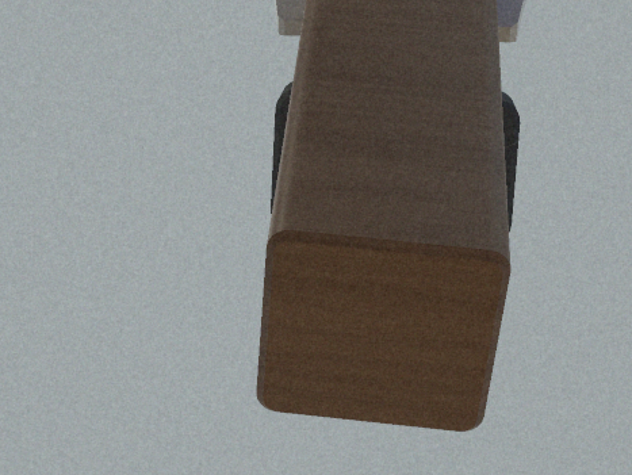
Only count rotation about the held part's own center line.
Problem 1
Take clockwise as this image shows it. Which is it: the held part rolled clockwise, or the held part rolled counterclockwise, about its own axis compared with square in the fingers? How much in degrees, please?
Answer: Clockwise, 4 degrees
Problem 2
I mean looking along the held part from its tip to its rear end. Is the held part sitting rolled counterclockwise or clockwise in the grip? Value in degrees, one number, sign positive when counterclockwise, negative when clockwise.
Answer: -4
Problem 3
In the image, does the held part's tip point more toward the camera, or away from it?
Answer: Toward
